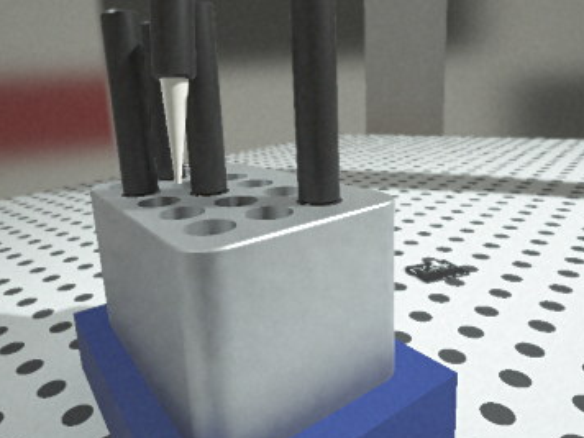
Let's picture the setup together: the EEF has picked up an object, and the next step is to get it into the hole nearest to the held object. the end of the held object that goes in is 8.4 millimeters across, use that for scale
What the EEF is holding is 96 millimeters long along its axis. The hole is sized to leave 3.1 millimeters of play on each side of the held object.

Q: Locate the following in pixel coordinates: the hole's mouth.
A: x=181, y=212
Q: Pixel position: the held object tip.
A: x=178, y=183
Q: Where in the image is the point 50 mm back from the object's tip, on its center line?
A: x=172, y=14
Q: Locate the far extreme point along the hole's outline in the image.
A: x=180, y=207
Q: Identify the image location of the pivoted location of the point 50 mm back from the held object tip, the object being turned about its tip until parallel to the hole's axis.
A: x=160, y=12
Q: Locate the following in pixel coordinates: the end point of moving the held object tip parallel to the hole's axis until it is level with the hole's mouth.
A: x=180, y=208
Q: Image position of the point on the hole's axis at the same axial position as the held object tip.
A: x=178, y=186
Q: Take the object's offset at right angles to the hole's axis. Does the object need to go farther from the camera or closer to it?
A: Closer to the camera, by 5.0 mm.
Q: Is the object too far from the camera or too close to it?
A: Too far from the camera, by 5.0 mm.
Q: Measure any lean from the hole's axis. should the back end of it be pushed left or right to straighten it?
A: left
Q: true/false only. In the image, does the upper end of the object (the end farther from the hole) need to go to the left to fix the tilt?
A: true
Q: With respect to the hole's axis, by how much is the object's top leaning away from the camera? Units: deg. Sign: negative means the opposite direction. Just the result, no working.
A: +3
